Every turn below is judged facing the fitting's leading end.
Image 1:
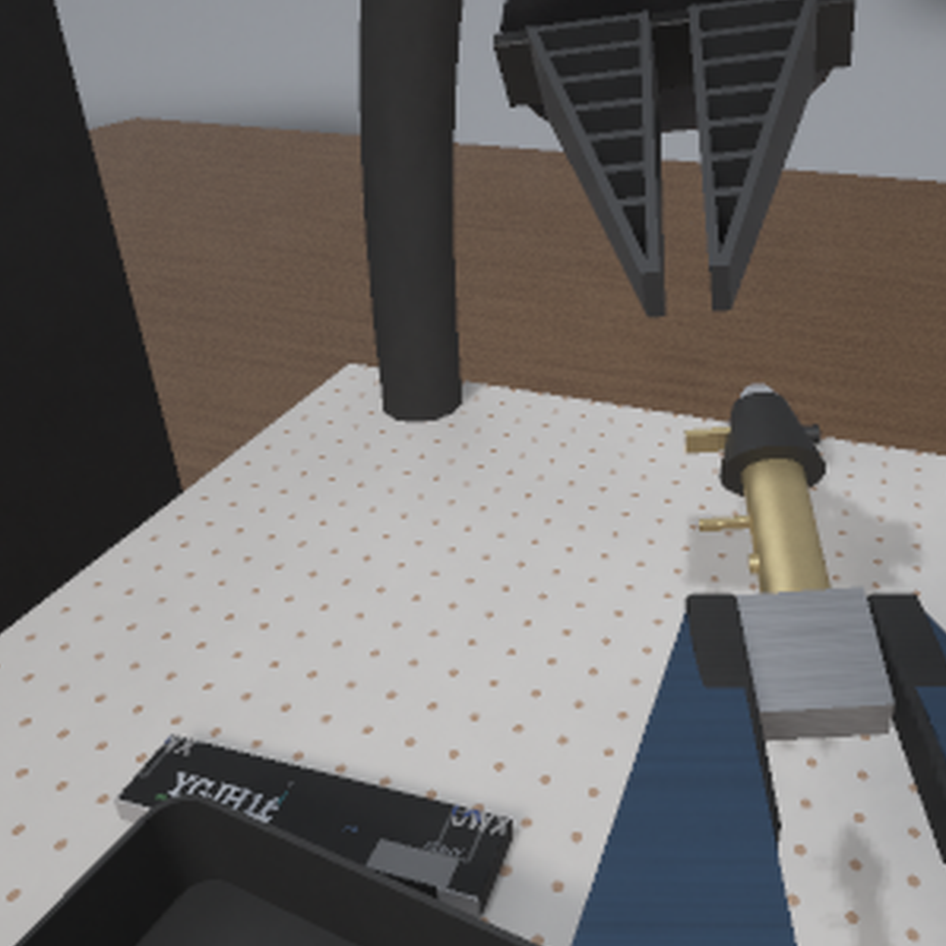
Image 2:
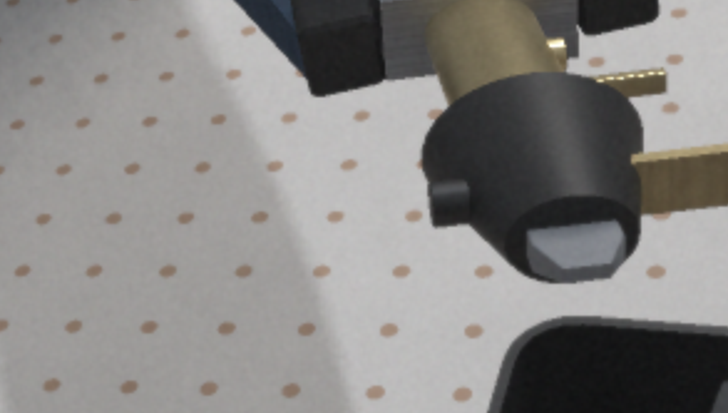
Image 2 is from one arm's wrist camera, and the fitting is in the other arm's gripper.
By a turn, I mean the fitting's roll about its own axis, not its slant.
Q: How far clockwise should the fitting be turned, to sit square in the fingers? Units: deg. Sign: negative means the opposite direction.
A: -6
